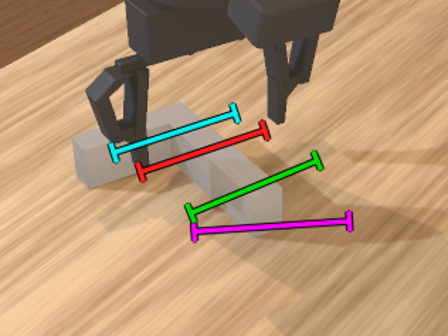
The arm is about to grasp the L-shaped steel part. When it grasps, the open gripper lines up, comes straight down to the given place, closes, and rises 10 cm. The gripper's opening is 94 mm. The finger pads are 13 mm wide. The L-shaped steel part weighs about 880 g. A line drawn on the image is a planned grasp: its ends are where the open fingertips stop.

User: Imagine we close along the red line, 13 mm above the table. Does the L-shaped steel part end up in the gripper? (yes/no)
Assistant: yes
